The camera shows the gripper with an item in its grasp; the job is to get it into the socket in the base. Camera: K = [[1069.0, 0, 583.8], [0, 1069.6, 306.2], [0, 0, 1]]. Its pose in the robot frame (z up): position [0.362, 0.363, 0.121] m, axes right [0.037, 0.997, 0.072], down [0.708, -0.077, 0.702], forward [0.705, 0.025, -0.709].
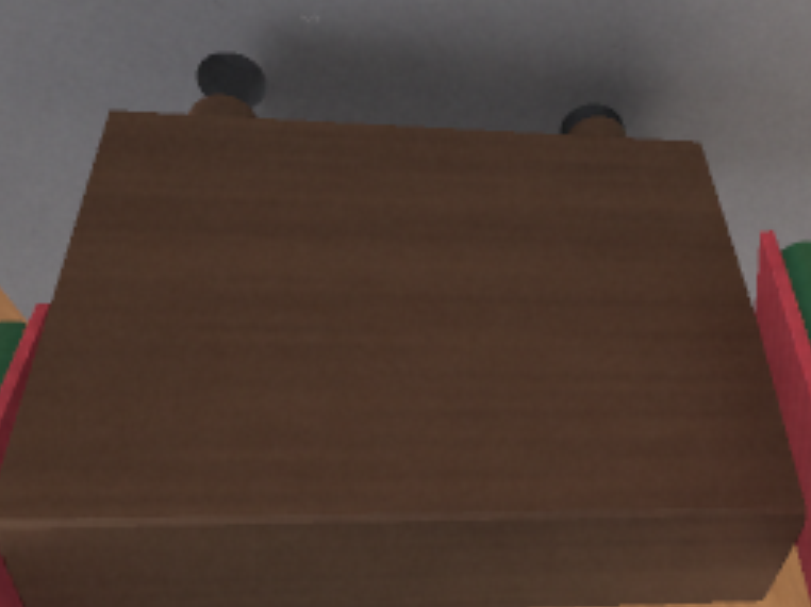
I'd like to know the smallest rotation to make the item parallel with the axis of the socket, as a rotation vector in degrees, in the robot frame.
[3, -2, 0]
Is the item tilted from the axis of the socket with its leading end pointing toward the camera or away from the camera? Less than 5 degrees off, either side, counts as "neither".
neither
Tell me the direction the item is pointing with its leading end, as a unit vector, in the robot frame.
[-0.04, -0.05, -1.00]
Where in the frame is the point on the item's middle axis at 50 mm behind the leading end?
(426, 559)
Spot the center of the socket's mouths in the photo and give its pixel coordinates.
(418, 107)
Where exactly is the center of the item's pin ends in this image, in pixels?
(416, 128)
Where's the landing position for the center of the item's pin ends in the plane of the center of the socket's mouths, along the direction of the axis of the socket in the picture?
(417, 107)
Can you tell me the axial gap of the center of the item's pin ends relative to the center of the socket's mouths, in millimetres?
3.9 mm
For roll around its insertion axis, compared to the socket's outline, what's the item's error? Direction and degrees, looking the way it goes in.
Counterclockwise 3°
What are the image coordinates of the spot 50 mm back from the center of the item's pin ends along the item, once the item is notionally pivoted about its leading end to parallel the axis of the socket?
(388, 549)
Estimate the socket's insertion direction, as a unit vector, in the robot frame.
[0.00, 0.00, -1.00]
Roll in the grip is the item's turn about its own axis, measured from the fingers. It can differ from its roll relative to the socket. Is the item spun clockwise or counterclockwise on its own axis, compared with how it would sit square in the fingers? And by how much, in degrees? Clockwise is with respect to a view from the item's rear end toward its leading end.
Clockwise, 13 degrees
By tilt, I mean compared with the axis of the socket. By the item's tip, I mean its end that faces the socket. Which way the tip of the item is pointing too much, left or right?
It points too much to the left.
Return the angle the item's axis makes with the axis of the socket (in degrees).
3 degrees
